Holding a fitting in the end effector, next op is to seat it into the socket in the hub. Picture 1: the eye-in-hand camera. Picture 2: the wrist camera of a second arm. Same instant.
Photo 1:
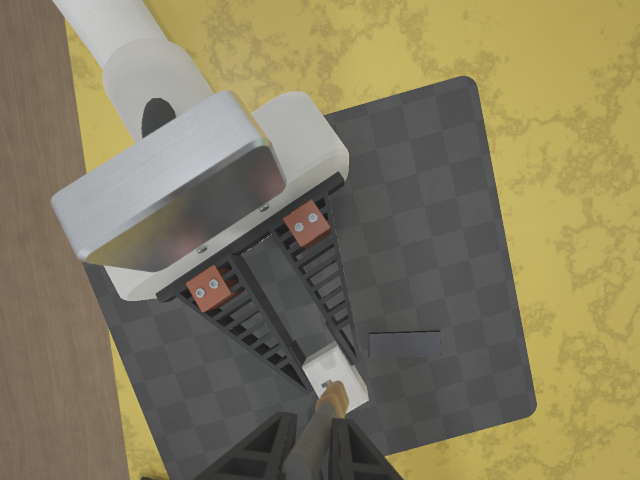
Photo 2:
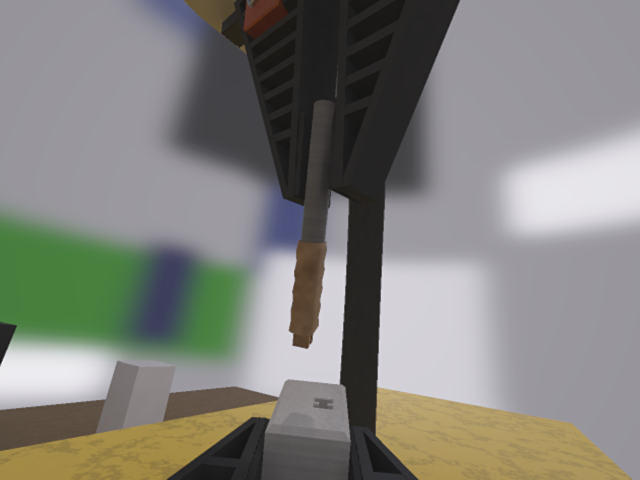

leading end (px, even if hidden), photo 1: [340, 391]
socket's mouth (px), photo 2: [323, 403]
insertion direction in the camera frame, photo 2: [-0.08, 1.00, -0.04]
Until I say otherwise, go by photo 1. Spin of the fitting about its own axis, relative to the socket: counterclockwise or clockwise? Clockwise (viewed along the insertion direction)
clockwise
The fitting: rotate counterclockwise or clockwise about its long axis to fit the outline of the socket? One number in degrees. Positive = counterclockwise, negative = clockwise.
11
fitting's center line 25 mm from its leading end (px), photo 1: [329, 413]
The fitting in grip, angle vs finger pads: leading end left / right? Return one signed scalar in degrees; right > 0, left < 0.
11
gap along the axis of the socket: 15.1 mm
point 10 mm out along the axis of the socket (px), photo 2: [326, 365]
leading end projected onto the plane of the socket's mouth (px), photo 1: [341, 378]
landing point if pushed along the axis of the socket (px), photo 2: [297, 401]
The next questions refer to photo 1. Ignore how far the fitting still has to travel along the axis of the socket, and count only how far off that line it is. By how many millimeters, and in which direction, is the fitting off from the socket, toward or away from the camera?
4.6 mm toward the camera
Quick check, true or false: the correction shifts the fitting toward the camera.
False
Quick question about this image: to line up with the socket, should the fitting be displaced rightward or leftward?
It should be displaced leftward.
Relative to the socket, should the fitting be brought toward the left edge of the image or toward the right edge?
It should be brought toward the left edge.
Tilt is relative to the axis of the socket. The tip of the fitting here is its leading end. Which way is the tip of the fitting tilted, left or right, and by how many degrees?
Right, 7 degrees
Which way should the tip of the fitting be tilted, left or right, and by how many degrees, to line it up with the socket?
Left, 7 degrees
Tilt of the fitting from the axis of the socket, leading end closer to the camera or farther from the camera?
farther
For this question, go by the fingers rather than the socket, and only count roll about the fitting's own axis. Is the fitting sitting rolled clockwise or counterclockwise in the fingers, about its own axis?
counterclockwise
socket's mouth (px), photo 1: [328, 387]
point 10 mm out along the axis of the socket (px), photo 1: [326, 396]
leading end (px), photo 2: [302, 344]
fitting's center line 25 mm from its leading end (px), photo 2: [311, 252]
